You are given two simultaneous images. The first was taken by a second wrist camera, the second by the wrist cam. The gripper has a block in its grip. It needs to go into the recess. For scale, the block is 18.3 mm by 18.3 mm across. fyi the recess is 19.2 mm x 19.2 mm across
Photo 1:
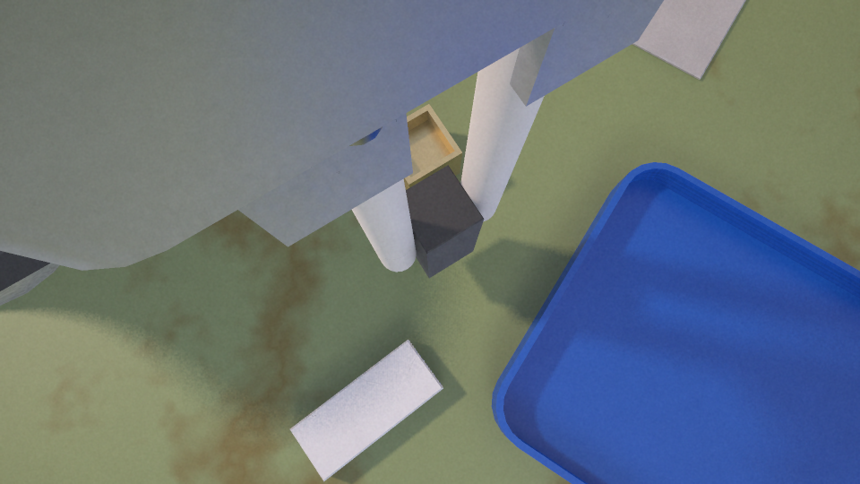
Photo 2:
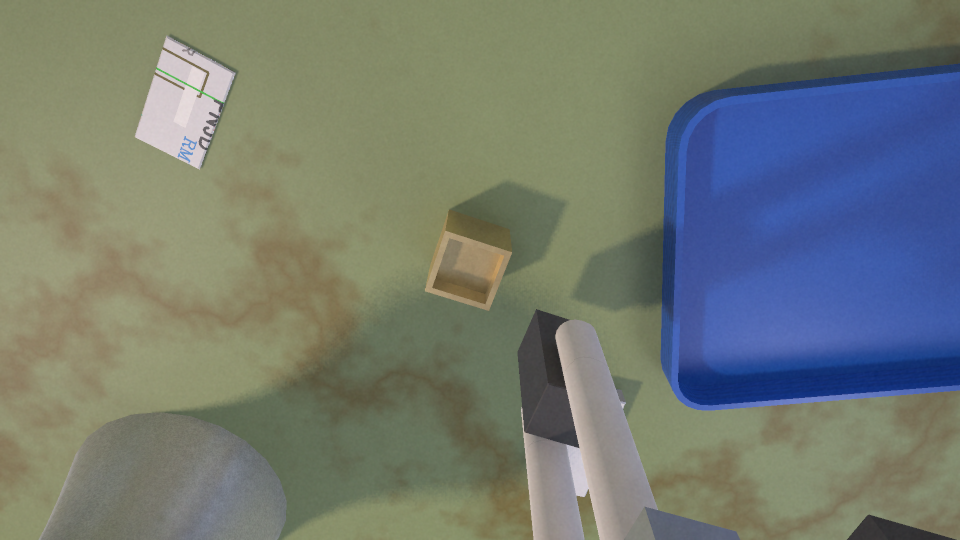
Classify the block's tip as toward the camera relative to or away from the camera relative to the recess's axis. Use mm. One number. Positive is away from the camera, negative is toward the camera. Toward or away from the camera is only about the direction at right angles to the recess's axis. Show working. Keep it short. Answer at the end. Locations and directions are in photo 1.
Photo 1: tip at [437, 243], recess at [419, 143]
Photo 2: tip at [550, 337], recess at [467, 272]
Let g be the gap along the axis, d the offset away from photo 1's camera, and s the offset to the right in photo 1
s ≈ 5.1 mm
In photo 1 it looks -35.2 mm out along the axis: 0.39 g + 0.92 d - 0.03 s = -35.2
In photo 2 it looks 21.3 mm out along the axis: 0.41 g - 0.64 d - 0.65 s = 21.3
Solving: g = 0.3 mm, d = -38.2 mm
Answer: -38.2
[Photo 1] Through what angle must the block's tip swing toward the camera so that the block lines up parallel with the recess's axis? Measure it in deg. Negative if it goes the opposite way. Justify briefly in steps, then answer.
Tip at [437, 243]
30 mm back along its center line: [437, 221]
If it were straight, that would be at [437, 221]
The difference has a component of 0.4 px away from the camera
At about 3.24 px/mm, that's 0.4 / 3.24 = 0.1 mm
Its back end leans asin(0.1 / 30) = 0° that way
Answer: 0
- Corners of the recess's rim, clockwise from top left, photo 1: [383, 135], [427, 110], [454, 151], [410, 177]
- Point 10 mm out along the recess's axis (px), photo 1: [418, 132]
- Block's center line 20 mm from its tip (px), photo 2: [556, 369]
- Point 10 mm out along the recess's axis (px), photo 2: [466, 285]
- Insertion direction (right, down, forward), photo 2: [0.01, -0.41, 0.91]
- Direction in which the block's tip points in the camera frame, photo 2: [0.01, -0.41, 0.91]
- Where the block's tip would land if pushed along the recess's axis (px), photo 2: [550, 337]
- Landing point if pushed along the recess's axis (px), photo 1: [437, 243]
